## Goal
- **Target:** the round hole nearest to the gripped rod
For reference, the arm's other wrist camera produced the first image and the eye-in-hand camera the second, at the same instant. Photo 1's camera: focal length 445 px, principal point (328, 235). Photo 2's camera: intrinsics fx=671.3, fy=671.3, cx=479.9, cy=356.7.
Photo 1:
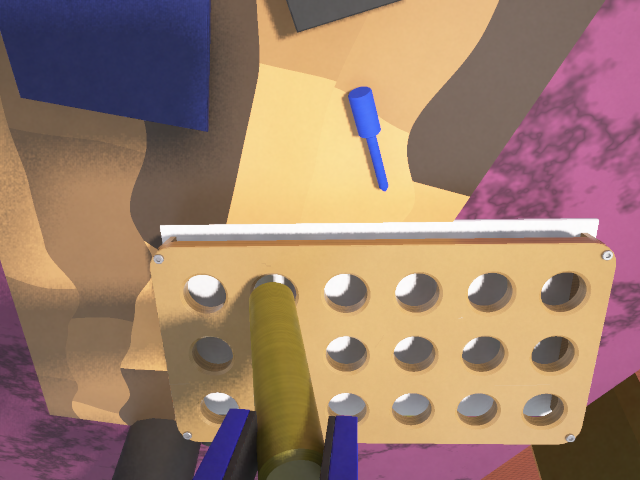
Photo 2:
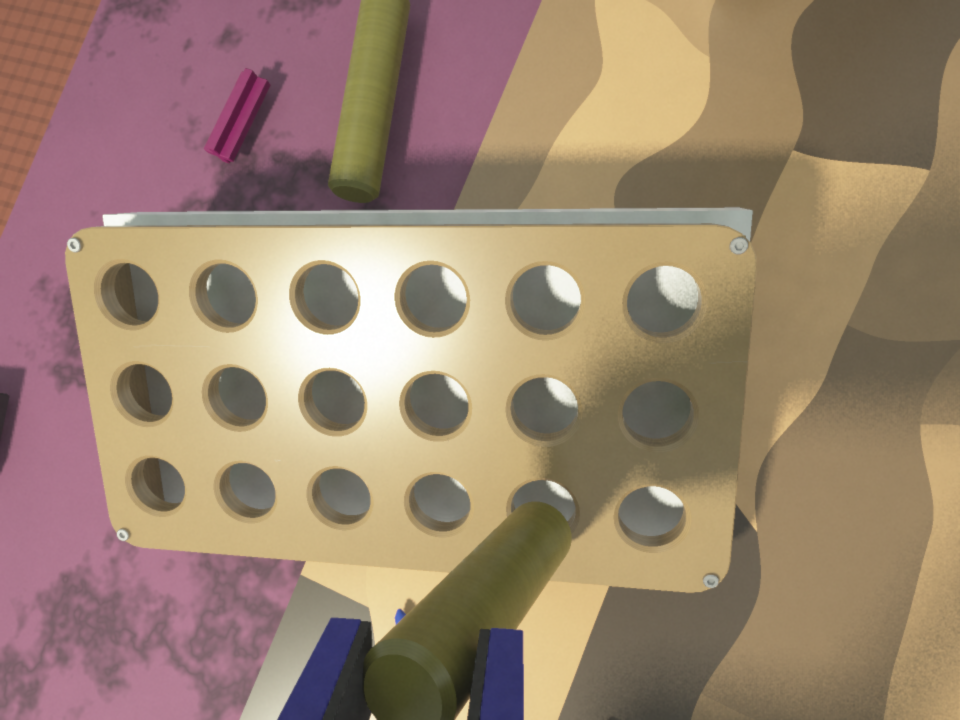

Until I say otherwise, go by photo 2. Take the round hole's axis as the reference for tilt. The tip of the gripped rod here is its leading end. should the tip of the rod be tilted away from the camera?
no
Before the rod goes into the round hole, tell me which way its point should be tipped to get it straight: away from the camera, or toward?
Toward
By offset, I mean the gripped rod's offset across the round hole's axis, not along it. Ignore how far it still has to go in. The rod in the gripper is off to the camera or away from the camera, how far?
Away from the camera, 3 mm.
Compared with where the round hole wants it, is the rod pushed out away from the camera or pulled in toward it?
Pushed out
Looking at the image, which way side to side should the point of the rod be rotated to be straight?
Left
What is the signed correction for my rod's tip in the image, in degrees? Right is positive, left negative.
-13°
